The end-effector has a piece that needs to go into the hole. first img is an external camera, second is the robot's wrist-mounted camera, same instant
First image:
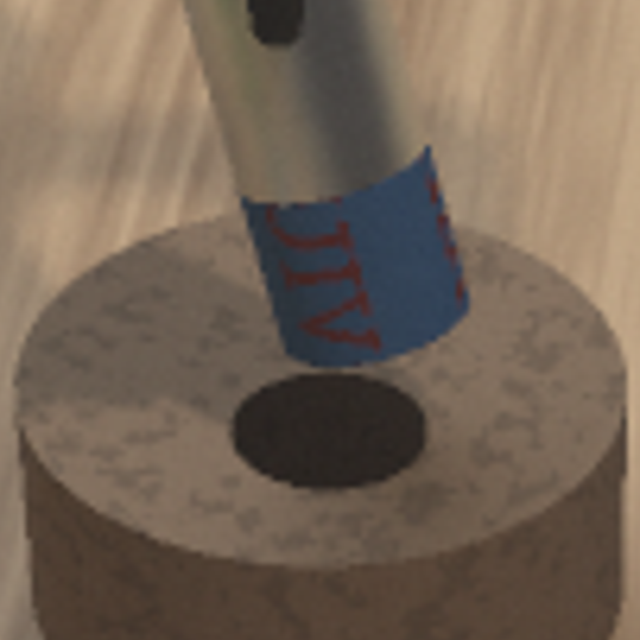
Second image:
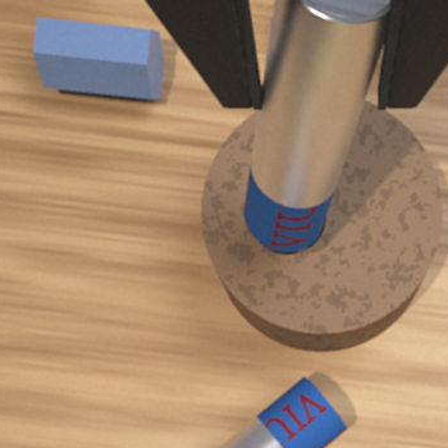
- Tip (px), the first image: [377, 325]
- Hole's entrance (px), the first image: [329, 430]
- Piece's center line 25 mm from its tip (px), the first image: [316, 109]
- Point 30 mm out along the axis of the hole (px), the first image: [321, 197]
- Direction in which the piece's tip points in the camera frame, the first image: [0.20, 0.79, 0.58]
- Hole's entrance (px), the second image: [287, 216]
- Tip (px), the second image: [283, 217]
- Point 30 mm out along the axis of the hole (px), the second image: [281, 169]
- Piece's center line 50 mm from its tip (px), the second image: [319, 65]
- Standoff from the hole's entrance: 14.1 mm
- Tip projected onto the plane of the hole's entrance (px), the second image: [286, 235]
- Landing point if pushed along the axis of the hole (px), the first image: [380, 432]
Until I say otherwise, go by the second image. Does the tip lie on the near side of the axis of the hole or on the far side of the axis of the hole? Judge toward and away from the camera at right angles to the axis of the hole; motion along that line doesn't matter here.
Near side
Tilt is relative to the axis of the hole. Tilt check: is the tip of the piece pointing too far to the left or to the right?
left
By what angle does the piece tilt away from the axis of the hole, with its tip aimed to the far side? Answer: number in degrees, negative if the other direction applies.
-13
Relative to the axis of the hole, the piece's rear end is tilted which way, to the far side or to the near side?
Far side
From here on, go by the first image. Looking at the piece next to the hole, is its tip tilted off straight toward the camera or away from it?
Its tip is tilted off toward the camera.
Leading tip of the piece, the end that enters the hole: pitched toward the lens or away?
Toward the lens
